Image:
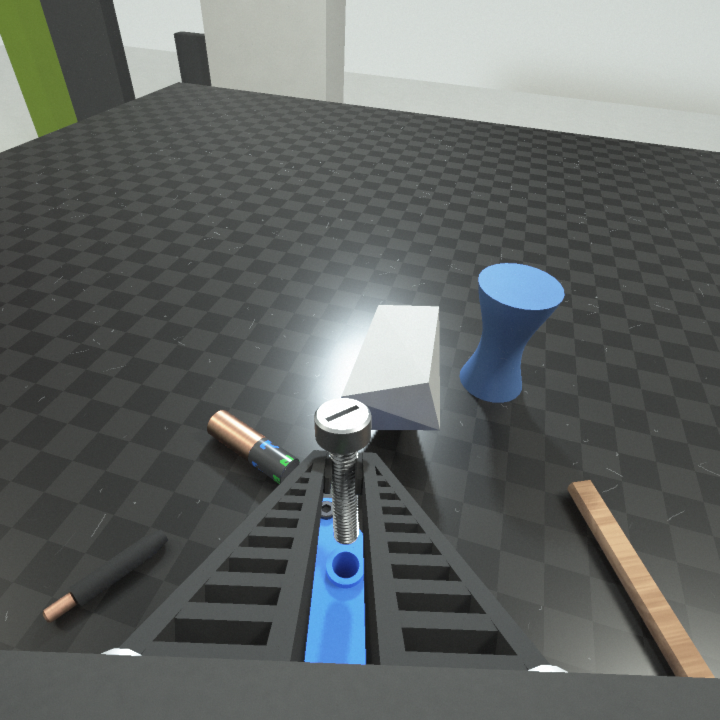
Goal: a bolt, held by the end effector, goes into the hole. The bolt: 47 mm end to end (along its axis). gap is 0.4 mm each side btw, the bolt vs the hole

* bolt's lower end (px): (346, 535)
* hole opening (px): (345, 564)
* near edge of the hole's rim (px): (344, 578)
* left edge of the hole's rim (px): (332, 563)
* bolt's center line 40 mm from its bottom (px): (343, 435)
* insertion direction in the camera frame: [-0.04, 0.75, 0.66]
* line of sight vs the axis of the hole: 25.4 degrees
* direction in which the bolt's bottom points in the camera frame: [0.01, 0.86, 0.50]
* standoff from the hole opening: 10.0 mm
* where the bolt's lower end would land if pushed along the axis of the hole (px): (345, 550)
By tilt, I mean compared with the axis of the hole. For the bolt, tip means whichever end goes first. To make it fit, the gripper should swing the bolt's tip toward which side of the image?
Left
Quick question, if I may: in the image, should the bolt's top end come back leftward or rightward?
It should come back 3.5° rightward.
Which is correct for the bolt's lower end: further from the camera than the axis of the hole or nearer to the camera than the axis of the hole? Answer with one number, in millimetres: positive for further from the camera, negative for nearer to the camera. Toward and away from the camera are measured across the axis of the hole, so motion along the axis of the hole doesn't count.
4.6
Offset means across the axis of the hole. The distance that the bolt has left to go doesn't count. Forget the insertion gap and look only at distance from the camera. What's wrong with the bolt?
Too far from the camera.
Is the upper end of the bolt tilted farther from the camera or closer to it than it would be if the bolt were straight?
farther
